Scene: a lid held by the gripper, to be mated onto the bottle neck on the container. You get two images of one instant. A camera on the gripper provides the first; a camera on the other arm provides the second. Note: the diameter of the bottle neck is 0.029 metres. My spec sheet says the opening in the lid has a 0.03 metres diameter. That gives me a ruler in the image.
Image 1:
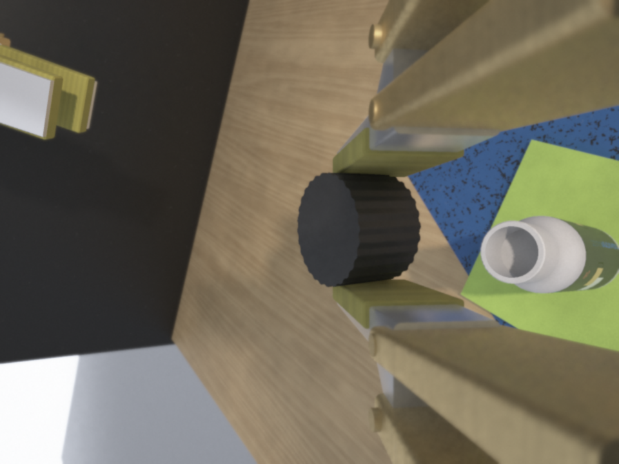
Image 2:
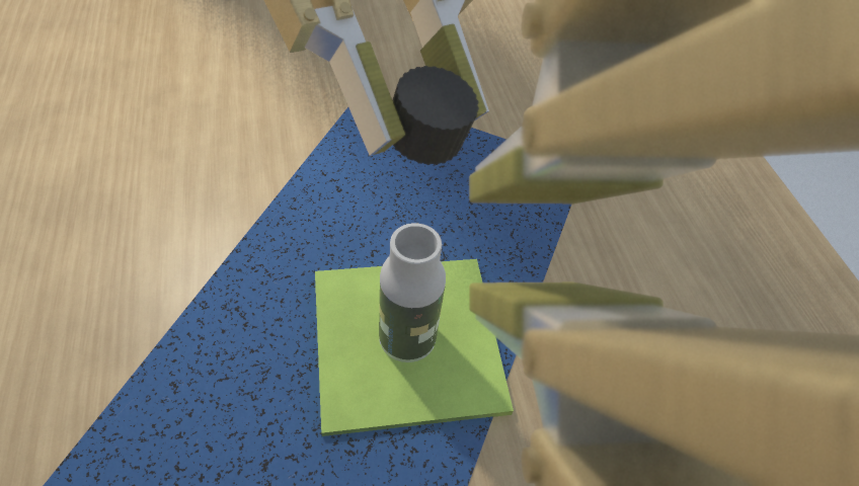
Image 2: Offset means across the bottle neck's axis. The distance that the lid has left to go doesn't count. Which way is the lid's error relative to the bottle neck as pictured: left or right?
Left
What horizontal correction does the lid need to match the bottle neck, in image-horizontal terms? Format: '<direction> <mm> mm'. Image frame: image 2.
right 1 mm
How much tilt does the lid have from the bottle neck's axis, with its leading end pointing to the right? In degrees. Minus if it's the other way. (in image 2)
-12
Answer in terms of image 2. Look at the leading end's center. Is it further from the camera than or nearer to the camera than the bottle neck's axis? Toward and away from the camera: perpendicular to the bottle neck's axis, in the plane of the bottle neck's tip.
Nearer
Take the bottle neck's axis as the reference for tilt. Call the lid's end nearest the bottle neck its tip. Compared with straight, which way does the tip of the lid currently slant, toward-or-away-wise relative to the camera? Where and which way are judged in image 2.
Away from the camera
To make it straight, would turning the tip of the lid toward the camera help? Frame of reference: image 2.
Yes
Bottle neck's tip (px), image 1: (510, 251)
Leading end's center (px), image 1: (382, 227)
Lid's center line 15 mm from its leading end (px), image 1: (345, 228)
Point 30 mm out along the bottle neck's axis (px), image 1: (479, 249)
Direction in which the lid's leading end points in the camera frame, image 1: [0.87, -0.04, 0.50]
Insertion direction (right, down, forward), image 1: [0.75, 0.07, 0.65]
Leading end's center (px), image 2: (424, 133)
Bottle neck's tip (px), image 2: (416, 242)
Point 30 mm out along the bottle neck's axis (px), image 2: (419, 206)
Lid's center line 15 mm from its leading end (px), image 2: (433, 109)
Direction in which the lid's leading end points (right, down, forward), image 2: [-0.27, 0.51, 0.82]
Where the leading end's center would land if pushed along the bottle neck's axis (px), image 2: (413, 252)
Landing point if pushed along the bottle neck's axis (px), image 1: (498, 241)
